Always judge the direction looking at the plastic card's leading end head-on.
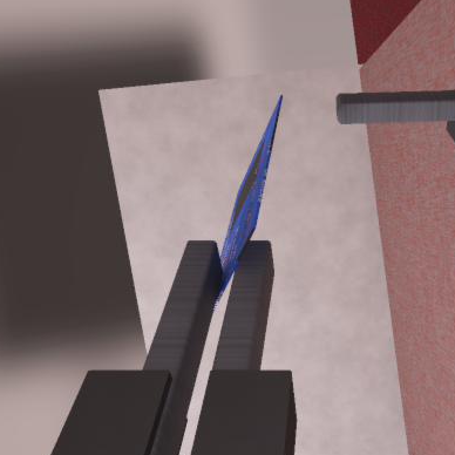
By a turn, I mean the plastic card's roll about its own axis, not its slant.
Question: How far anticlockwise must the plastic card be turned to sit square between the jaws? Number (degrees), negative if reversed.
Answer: -26

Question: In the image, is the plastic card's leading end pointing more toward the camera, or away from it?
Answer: Away
